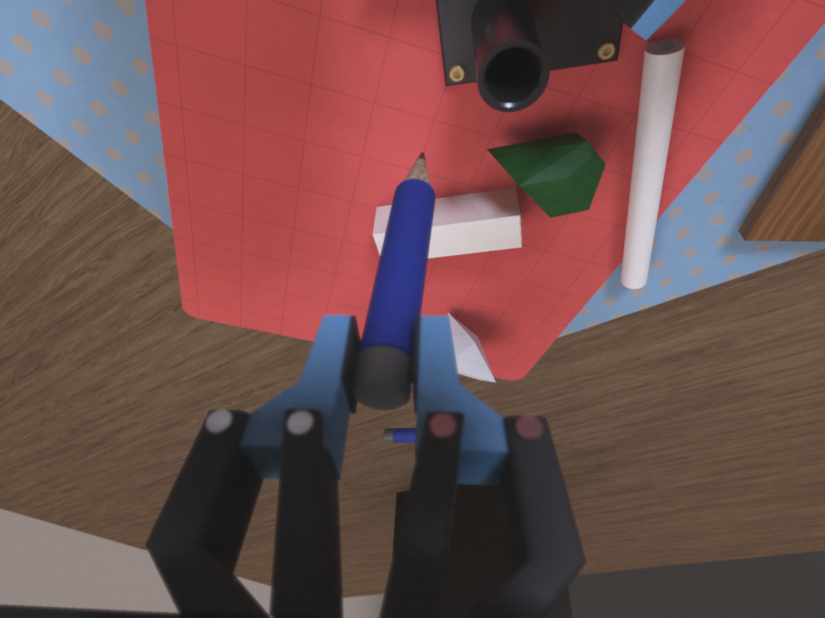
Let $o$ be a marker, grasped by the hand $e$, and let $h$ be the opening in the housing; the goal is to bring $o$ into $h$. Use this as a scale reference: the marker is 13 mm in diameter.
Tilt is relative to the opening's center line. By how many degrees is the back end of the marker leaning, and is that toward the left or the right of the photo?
4°, toward the left.
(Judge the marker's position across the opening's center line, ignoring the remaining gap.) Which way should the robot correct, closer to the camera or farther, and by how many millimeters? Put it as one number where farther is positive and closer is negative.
-19.4 mm
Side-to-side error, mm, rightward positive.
-31.2 mm
